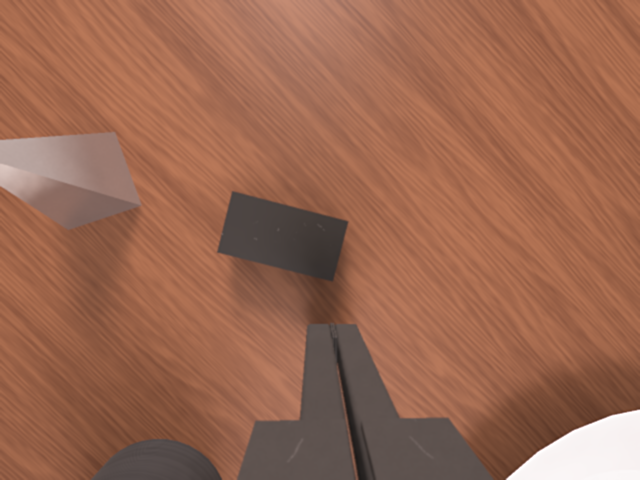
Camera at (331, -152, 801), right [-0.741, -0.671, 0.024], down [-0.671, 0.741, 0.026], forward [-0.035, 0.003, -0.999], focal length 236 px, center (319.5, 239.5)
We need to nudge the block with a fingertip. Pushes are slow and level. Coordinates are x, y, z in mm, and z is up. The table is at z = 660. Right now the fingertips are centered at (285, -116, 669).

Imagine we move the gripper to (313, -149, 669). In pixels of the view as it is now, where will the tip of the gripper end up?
(334, 259)

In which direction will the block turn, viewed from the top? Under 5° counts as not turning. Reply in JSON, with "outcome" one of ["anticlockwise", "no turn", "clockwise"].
{"outcome": "anticlockwise"}
